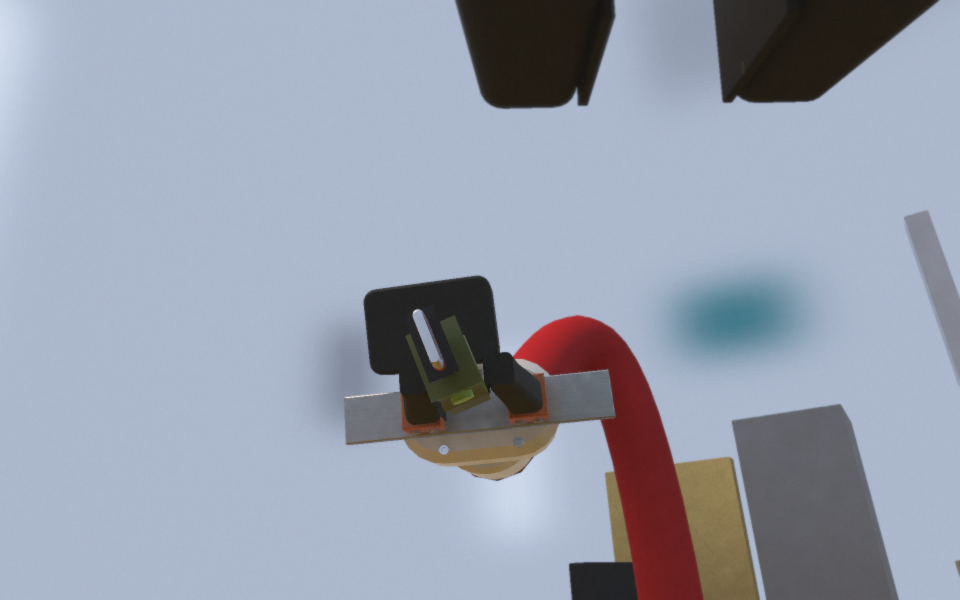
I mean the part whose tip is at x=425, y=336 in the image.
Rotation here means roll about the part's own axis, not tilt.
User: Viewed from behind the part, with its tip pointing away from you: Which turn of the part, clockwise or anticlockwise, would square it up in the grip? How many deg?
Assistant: Anticlockwise, 17 degrees
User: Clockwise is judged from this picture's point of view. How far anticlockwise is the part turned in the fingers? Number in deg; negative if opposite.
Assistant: 17
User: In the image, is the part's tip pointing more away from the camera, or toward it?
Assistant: Toward
